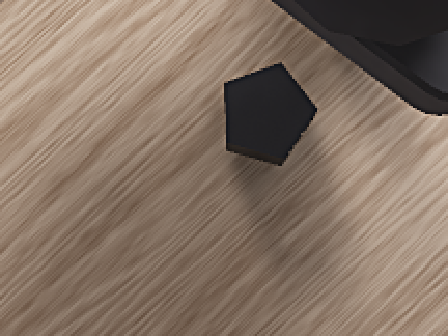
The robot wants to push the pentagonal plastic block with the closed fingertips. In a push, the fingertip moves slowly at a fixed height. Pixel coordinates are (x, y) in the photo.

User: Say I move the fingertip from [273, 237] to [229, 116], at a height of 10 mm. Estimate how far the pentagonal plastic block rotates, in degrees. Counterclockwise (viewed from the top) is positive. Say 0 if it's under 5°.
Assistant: -27
